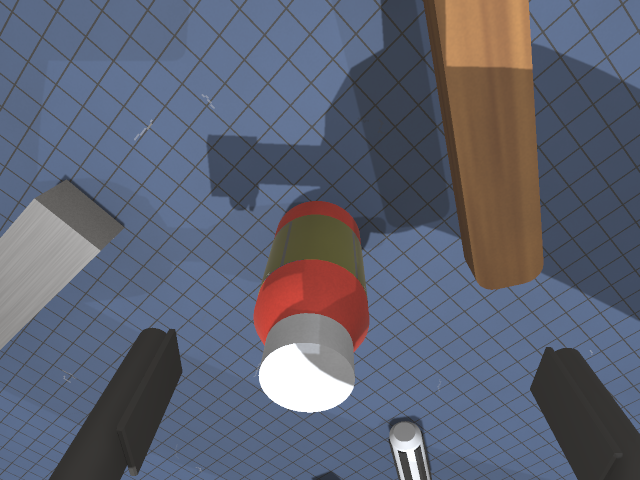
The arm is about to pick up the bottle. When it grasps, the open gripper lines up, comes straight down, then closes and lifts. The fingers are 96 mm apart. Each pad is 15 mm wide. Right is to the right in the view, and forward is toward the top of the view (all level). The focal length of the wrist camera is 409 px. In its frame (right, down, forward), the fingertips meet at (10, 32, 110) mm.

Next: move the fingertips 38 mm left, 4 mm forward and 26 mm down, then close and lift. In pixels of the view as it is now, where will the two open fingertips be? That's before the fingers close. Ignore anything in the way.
(87, 280) and (383, 294)

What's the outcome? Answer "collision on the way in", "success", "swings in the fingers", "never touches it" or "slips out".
slips out
